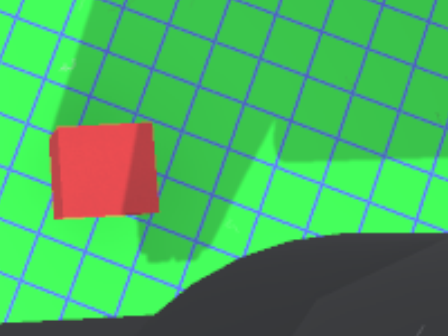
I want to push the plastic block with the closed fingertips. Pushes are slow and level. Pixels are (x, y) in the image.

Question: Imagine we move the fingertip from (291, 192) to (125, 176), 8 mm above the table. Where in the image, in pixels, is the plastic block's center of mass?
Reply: (100, 173)

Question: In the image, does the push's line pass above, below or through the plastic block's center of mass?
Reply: Through it

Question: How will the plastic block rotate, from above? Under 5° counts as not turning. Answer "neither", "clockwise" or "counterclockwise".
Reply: neither
